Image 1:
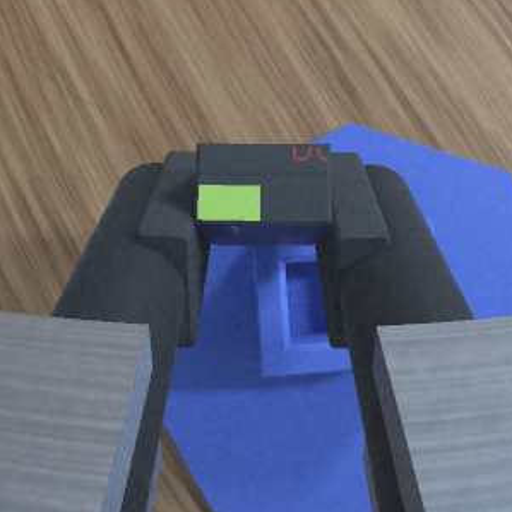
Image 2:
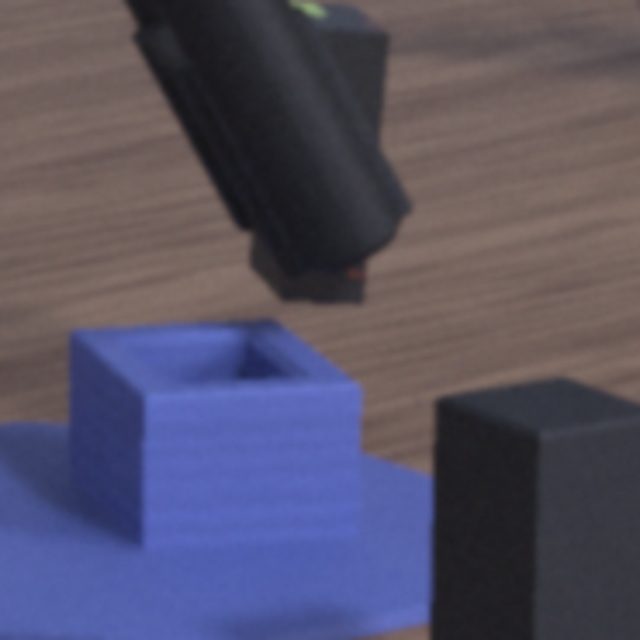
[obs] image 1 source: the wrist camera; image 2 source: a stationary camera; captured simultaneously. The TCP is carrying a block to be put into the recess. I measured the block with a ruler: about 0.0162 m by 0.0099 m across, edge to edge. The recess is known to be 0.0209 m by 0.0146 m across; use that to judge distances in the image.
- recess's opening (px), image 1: [349, 299]
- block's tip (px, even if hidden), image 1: [263, 216]
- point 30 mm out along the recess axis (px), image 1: [377, 316]
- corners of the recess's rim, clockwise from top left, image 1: [285, 263], [405, 252], [412, 333], [291, 346]
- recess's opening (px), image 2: [212, 355]
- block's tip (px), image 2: [305, 288]
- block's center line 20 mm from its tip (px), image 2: [321, 123]
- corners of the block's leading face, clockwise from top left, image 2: [252, 271], [326, 274], [358, 305], [283, 302]
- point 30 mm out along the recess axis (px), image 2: [215, 104]
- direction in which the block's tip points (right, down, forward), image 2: [-0.05, 0.97, 0.22]
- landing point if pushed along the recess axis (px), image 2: [304, 320]
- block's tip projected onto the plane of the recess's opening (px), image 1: [263, 217]
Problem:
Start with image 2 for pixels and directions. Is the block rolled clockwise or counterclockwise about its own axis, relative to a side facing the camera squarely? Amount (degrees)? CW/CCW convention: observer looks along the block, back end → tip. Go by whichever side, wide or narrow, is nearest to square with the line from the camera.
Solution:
15 degrees counterclockwise
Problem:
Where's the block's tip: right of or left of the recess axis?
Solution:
right
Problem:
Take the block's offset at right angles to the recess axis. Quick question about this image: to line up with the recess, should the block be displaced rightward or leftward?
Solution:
It should be displaced leftward.
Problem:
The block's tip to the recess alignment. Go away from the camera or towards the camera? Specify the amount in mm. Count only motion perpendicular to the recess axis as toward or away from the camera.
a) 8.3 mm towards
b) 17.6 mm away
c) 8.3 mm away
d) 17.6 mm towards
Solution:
d
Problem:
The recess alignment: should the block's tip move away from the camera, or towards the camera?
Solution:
towards
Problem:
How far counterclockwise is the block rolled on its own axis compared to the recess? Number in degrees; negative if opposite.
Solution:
-4
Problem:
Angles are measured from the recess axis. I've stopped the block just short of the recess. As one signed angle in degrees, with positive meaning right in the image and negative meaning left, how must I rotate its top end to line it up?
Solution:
-4°
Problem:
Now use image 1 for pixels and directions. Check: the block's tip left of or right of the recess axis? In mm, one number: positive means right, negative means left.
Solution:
-14.7
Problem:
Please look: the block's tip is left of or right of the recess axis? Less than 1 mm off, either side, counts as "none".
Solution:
left
